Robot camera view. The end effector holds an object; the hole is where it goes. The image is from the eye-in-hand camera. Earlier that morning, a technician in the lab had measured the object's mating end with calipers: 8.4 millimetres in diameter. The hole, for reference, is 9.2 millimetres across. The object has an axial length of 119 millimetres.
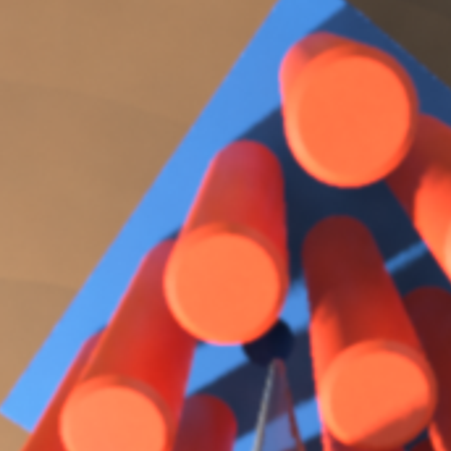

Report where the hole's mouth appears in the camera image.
(267,341)

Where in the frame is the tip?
(277,363)

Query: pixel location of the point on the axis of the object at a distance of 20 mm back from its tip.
(278,408)

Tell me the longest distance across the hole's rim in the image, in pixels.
54

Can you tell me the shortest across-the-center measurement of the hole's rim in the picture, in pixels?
52

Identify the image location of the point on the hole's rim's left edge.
(240,341)

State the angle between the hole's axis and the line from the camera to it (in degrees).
17.0

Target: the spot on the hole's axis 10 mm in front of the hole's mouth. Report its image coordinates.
(267,359)

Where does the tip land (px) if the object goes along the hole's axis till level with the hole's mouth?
(277,345)

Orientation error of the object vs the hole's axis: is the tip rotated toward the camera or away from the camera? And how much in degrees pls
0.0°

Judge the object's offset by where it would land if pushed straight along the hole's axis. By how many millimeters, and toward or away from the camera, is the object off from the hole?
0.8 mm away from the camera.

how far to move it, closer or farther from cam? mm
closer, 0.8 mm
